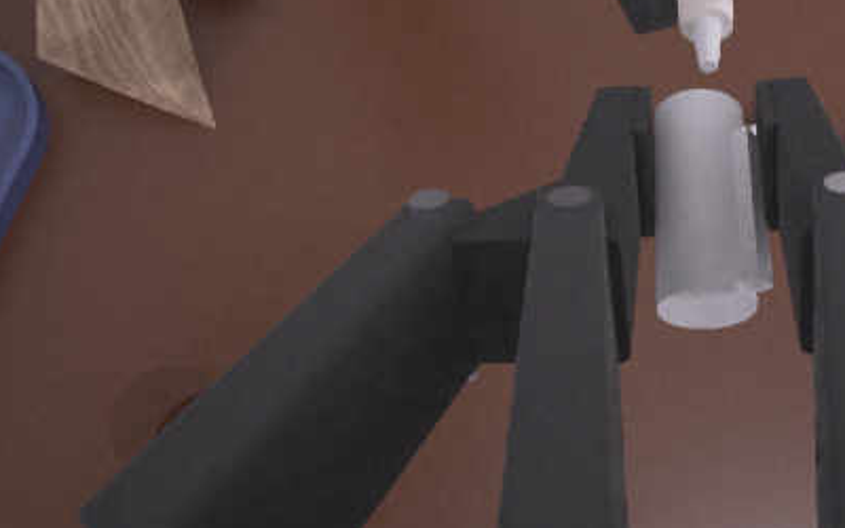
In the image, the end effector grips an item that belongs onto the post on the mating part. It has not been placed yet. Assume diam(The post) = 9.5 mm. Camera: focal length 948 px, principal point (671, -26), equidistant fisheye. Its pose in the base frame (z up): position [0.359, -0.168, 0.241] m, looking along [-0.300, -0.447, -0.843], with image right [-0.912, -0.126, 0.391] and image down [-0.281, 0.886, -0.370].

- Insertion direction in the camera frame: [-0.02, -0.70, 0.71]
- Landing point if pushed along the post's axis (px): (696, 67)

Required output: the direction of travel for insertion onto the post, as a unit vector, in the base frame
[0.00, -0.94, -0.35]

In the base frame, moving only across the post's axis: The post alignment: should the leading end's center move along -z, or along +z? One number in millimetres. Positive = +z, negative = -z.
0.9
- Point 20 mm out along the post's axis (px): (714, 175)

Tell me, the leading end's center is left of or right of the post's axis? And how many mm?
Left, 1.9 mm

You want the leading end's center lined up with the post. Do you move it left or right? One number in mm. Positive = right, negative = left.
1.9

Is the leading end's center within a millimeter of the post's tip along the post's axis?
No
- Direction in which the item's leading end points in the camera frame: [-0.02, -0.71, 0.71]
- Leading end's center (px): (698, 114)
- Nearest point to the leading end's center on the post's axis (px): (711, 113)
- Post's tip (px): (708, 66)
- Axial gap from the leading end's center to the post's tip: 9.1 mm
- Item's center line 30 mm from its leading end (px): (706, 298)
